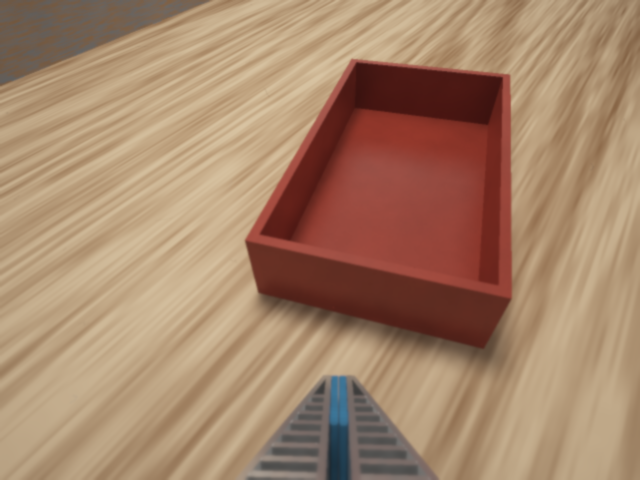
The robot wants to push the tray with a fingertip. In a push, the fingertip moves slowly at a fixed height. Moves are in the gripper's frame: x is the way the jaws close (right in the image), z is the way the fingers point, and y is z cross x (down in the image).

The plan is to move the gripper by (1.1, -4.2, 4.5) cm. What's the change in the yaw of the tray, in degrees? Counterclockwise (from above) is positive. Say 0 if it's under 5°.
0

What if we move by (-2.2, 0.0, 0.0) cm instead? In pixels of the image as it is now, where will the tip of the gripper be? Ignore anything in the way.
(271, 399)
